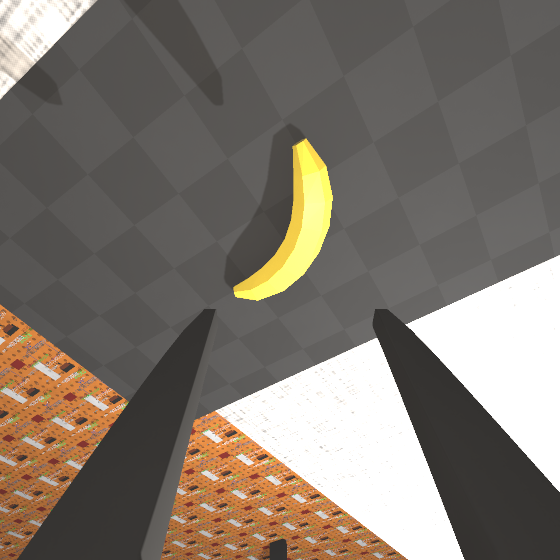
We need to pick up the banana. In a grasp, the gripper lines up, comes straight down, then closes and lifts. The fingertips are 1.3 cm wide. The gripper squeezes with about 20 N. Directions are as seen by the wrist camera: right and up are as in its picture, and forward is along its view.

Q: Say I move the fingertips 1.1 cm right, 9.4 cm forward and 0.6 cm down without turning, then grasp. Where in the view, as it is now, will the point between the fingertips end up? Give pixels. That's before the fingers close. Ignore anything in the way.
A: (303, 311)

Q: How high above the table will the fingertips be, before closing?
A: 1.2 cm

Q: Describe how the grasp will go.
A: The fingers miss it, and close on air.
